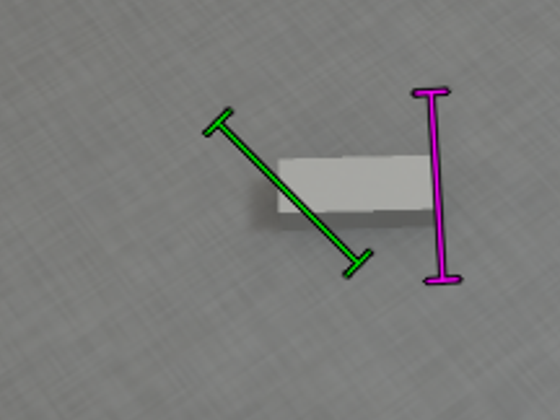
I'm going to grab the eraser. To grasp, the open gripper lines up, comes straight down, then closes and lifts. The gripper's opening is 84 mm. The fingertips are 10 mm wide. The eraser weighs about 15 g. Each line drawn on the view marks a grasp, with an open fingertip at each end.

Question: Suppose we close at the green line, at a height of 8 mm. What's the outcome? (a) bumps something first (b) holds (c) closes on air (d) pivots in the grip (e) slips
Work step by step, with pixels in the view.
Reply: Open fingertips: [217, 122] and [358, 263]
Way in: clear.
The fingers overlap it by 5 mm from their tips.
They meet a corner or a slope.
That's too steep for friction to hold.
Answer: e
